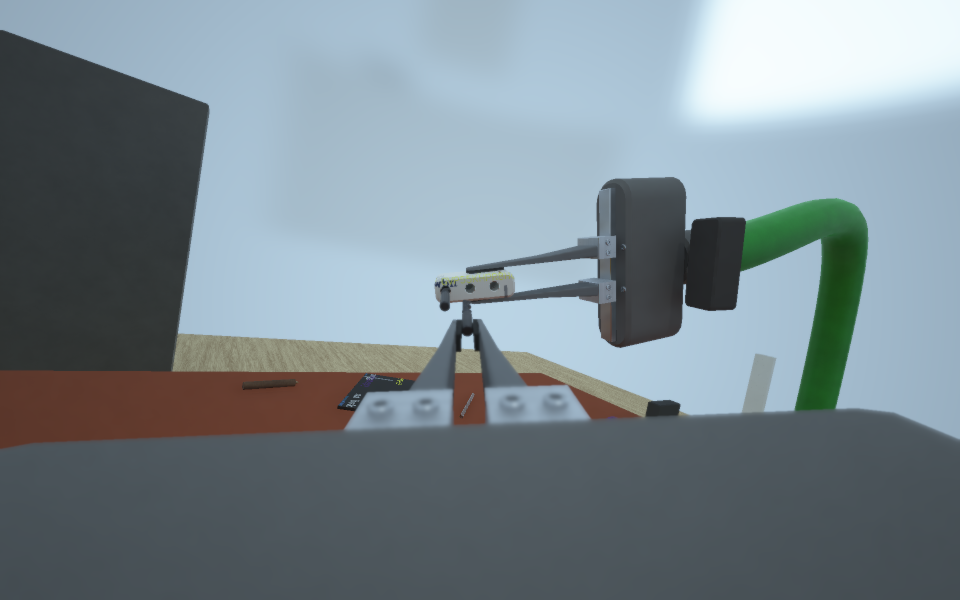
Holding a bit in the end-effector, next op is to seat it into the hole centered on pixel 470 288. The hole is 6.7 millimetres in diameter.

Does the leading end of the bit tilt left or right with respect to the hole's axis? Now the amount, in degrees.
Right, 3°

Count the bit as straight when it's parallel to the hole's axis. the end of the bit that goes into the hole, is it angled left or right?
right

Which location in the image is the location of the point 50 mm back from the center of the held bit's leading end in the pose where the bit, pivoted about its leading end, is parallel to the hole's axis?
x=471, y=319

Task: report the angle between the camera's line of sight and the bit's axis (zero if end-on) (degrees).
11°

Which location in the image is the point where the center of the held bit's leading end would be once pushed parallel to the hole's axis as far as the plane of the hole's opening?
x=465, y=299

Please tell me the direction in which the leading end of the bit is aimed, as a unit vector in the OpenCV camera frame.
[-0.06, -0.19, 0.98]

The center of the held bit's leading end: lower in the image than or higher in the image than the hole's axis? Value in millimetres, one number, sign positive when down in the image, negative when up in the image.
7.6

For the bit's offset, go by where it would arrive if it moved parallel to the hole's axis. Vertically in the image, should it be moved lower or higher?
Higher

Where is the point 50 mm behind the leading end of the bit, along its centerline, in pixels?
x=467, y=319

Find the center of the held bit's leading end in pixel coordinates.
x=466, y=302
